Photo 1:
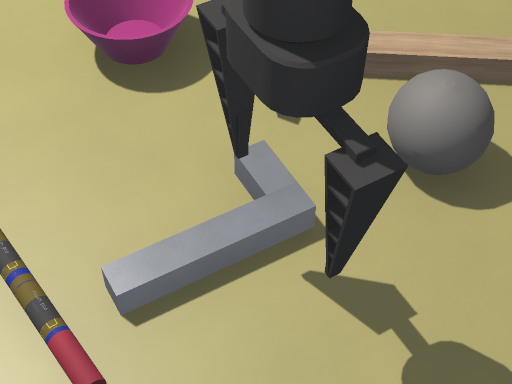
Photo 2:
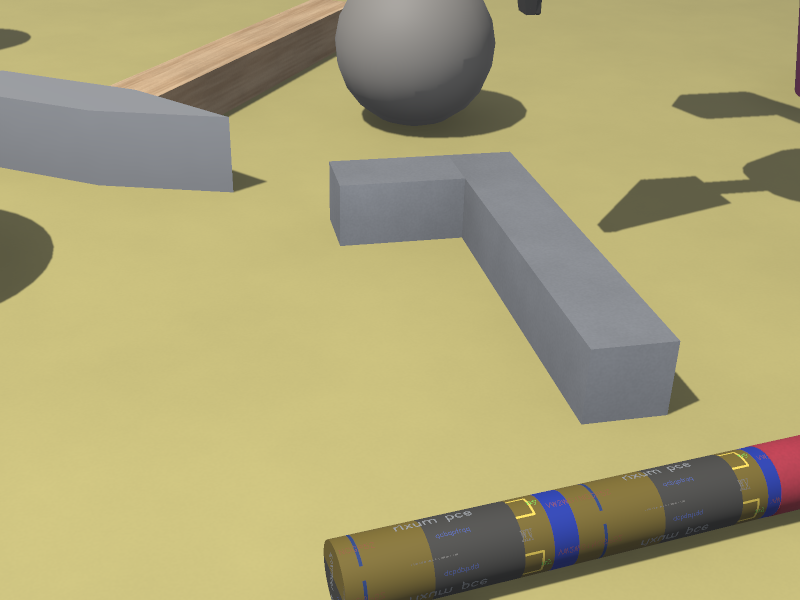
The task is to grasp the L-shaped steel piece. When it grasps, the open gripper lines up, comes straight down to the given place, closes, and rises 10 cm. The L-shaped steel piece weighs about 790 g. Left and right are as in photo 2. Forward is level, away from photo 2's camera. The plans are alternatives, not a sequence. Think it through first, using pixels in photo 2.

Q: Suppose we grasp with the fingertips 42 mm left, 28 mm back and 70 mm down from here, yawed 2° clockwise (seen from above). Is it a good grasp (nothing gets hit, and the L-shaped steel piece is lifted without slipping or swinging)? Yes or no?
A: Open fingertips: (393, 255) and (667, 238)
Their height above the table: 15 mm
Way in: clear.
The fingers overlap it by 8 mm from their tips.
Width at the pads: 23 mm
Once gripped, the pads press on it head-on.
Weight: about 790 g
Center of mass: (501, 246), 12 mm horizontally from the middle of where it's gripped
The pads can hold that.
Answer: Yes

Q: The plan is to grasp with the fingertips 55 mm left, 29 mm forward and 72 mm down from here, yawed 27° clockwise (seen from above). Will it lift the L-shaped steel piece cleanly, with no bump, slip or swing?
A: Open fingertips: (361, 172) and (603, 199)
Their height above the table: 13 mm
Way in: clear.
The fingers overlap it by 10 mm from their tips.
They meet a corner or a slope.
That's too steep for friction to hold.
Answer: No.
